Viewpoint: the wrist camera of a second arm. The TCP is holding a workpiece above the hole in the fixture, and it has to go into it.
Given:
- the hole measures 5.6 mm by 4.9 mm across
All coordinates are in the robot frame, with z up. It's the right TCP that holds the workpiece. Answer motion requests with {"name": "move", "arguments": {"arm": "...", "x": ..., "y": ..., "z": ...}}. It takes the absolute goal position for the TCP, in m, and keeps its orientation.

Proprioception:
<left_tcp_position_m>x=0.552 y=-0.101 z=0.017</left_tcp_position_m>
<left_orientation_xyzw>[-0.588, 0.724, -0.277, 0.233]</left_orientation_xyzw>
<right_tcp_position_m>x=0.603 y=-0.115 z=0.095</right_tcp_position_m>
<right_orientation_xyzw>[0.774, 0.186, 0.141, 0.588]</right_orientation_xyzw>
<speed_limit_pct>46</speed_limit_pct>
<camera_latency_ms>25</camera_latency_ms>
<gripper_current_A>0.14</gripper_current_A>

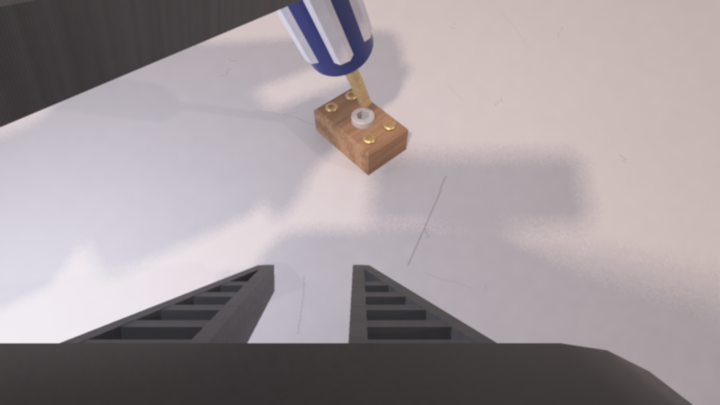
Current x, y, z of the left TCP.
x=0.552 y=-0.101 z=0.017
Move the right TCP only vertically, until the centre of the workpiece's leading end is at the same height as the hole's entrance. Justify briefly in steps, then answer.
Now at x=0.603 y=-0.115 z=0.095
Move by x=0.000 y=0.000 z=-0.008
x: 0.603 + 0.000 = 0.603
y: -0.115 + 0.000 = -0.115
z: 0.095 - 0.008 = 0.087
Answer: {"name": "move", "arguments": {"arm": "right", "x": 0.603, "y": -0.115, "z": 0.087}}
